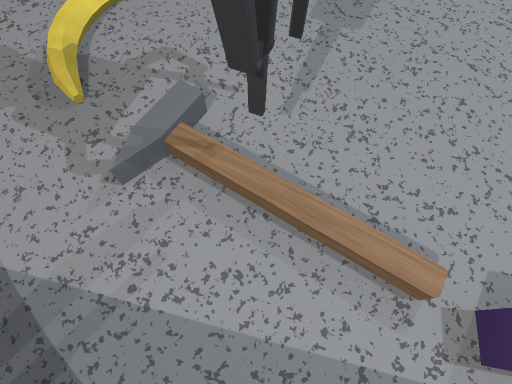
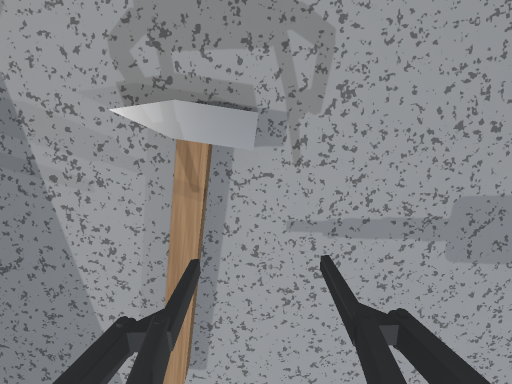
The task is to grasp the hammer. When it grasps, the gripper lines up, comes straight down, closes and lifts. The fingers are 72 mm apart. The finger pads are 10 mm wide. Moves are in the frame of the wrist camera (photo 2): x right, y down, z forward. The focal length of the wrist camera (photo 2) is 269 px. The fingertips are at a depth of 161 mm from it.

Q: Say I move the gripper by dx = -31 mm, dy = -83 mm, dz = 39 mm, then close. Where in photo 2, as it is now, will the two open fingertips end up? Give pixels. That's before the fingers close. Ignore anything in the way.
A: [169, 140] and [265, 137]

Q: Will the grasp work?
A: No

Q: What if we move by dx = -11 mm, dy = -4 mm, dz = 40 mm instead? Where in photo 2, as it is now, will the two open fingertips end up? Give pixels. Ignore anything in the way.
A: [196, 245] and [292, 242]

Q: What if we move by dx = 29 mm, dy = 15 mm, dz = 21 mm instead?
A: [249, 280] and [355, 277]
